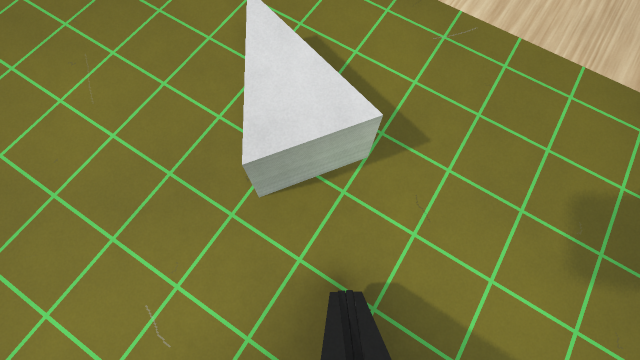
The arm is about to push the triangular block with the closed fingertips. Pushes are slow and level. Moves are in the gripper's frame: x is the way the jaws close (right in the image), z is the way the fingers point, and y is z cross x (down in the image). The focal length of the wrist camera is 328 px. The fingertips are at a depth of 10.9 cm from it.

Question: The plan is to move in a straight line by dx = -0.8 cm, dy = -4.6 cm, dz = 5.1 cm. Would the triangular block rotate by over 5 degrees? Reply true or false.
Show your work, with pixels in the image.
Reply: The push goes from [344, 301] to [315, 119].
In the image, it goes mostly up.
The center of mass is at [292, 108].
The push's line passes right of the center of mass.
Pushing up, right of the center of mass, turns it counterclockwise.
Answer: true

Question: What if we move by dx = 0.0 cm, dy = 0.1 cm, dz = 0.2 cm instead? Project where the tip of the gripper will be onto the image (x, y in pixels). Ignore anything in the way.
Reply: [344, 299]

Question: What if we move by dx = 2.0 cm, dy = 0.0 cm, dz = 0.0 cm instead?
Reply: [405, 300]

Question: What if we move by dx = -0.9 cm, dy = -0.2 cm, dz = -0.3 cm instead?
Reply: [318, 307]
